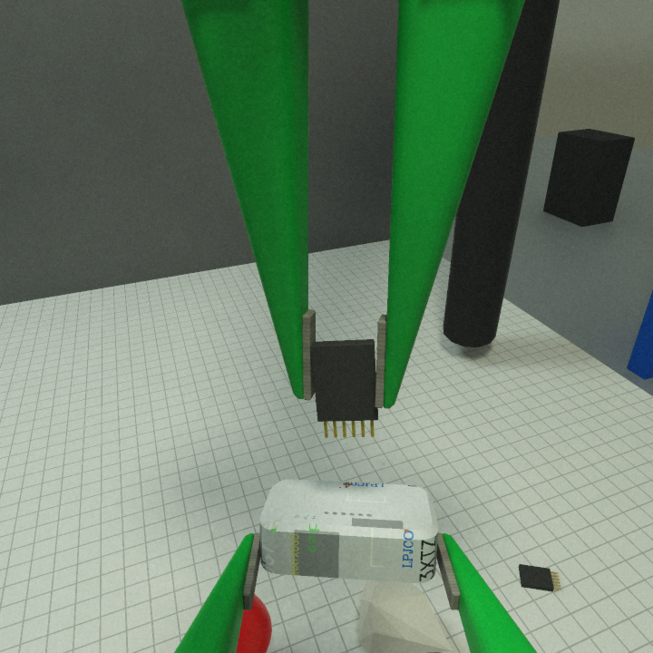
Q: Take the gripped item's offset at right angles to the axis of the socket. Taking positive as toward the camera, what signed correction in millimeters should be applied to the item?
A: -5.2 mm
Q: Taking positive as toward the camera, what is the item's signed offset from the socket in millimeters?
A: +5.2 mm
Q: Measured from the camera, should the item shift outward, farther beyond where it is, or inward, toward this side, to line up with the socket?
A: Outward
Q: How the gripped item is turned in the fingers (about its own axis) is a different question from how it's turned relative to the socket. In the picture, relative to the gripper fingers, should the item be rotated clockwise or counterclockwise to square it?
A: It should be rotated clockwise.
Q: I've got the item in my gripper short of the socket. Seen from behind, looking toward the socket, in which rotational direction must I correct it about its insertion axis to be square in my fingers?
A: Clockwise
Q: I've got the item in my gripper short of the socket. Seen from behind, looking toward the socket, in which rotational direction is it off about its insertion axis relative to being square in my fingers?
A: Counter-clockwise
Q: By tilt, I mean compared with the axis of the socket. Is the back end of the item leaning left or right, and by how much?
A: Left, 5°
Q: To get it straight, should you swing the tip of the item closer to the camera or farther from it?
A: closer
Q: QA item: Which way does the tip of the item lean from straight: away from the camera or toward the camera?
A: The tip leans 5° away from the camera.
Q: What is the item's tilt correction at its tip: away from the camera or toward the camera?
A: The tip needs 5° toward the camera.
